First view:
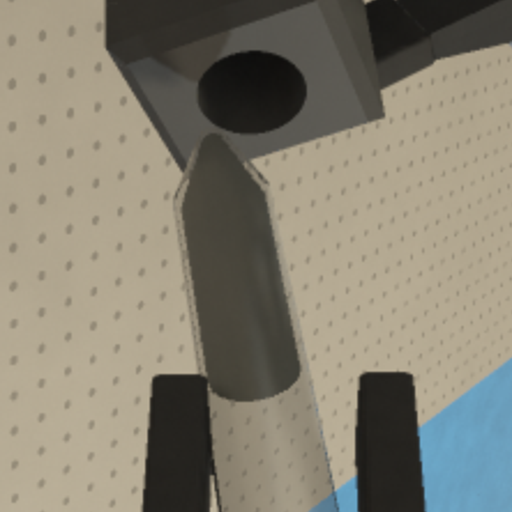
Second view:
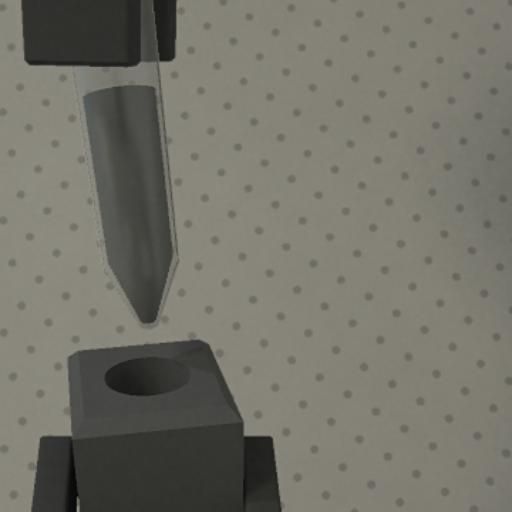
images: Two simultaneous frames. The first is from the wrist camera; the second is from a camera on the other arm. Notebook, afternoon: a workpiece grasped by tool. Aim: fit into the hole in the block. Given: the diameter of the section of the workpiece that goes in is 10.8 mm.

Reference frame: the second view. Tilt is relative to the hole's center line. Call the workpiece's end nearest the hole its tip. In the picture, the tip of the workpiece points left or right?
right
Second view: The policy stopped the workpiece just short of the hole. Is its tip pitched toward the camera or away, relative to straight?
Its tip is pitched away from the camera.
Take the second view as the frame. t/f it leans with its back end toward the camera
true
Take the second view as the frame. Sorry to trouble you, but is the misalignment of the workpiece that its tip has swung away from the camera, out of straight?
Yes
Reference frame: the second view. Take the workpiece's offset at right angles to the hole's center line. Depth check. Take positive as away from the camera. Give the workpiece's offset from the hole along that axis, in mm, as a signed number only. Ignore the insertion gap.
+4.9
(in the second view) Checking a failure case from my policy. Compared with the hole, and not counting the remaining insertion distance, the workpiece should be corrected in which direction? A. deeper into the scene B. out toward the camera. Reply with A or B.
B
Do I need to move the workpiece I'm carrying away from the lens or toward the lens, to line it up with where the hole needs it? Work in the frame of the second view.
I need to move it toward the lens.
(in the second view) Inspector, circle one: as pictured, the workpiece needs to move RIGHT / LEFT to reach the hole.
Left
